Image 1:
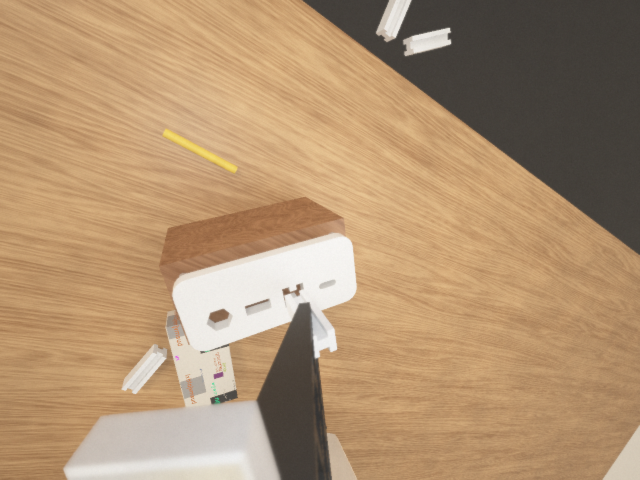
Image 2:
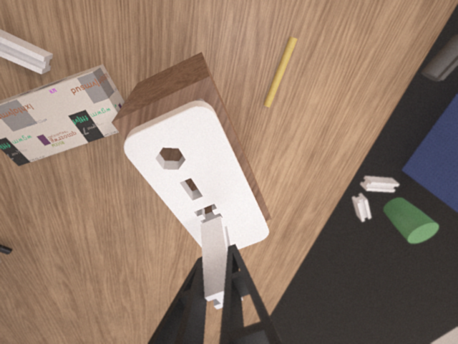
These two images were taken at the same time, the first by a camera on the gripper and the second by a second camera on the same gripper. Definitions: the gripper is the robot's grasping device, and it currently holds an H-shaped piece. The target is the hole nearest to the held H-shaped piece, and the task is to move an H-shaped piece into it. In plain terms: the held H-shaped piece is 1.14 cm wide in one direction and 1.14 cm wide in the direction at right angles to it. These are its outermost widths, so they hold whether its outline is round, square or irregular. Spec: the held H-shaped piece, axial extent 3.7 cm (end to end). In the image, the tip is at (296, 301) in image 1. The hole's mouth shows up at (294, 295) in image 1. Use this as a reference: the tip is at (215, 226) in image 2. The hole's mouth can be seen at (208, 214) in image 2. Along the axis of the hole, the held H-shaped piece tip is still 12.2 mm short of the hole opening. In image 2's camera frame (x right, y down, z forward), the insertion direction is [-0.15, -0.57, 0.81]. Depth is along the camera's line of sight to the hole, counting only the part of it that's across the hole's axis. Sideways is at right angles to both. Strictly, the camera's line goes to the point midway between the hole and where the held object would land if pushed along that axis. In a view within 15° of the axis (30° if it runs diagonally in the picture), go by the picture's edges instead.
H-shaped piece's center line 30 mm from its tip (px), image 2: (222, 281)
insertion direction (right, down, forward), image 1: [-0.38, -0.31, 0.87]
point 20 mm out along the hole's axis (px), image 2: (211, 243)
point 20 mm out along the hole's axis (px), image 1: (306, 313)

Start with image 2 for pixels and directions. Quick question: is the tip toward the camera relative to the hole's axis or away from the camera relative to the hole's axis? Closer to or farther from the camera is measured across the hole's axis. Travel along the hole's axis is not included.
toward

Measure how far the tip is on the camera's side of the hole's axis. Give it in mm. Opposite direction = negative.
3
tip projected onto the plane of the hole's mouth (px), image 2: (213, 210)
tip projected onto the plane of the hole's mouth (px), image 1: (289, 290)
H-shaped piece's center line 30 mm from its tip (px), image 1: (317, 334)

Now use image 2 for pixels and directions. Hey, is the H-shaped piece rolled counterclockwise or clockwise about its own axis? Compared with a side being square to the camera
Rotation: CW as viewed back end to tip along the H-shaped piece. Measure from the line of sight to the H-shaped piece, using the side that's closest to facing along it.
counterclockwise
